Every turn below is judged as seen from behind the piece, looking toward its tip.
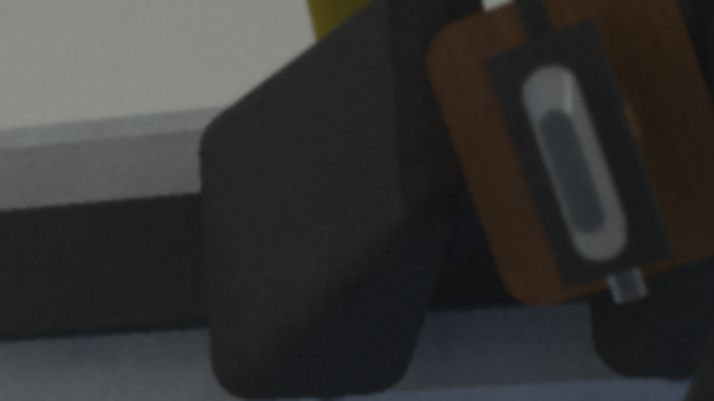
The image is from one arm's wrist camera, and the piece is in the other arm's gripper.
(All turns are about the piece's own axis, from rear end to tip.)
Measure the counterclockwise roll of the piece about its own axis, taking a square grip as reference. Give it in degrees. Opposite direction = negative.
-16
